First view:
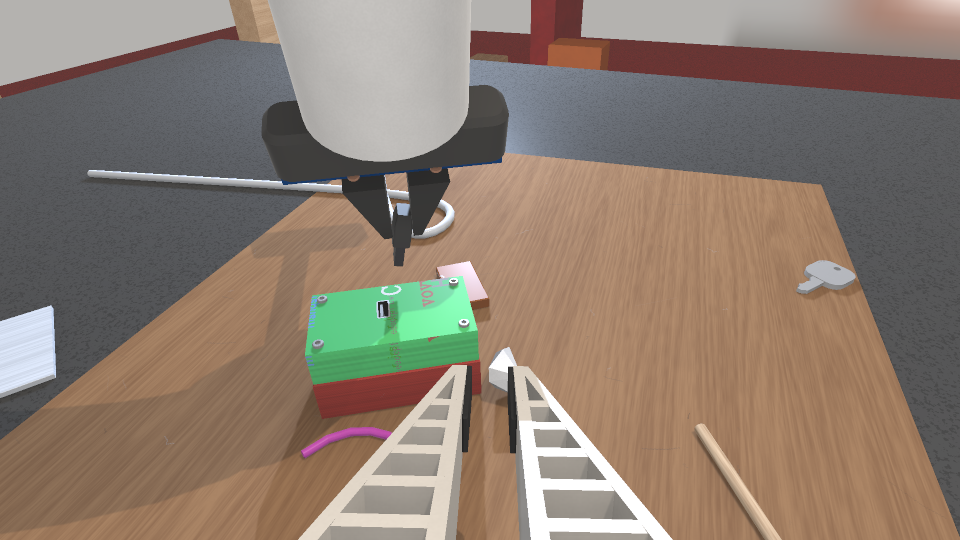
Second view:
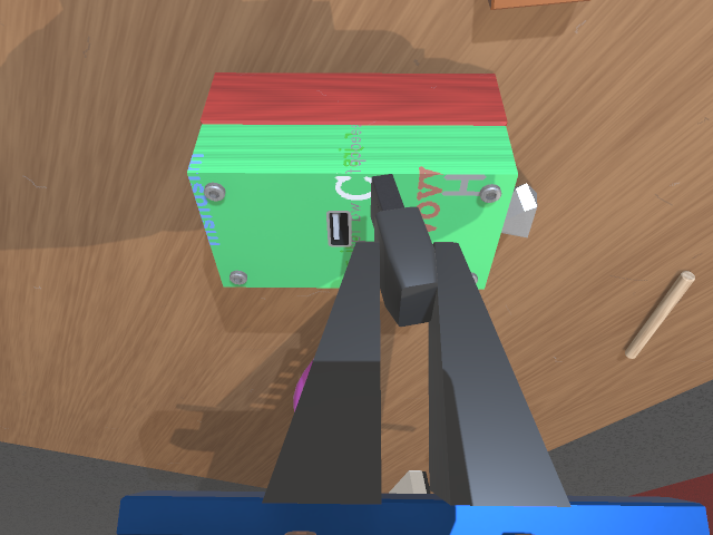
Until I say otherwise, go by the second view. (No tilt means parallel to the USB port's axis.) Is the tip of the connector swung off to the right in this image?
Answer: No.
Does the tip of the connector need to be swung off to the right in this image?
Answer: Yes.
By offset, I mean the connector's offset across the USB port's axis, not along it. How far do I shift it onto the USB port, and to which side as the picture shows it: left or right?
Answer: 9.6 mm to the left
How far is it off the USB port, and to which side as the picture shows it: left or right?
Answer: 9.6 mm to the right
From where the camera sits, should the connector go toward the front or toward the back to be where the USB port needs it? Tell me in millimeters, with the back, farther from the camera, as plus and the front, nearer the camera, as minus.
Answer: +23.6 mm
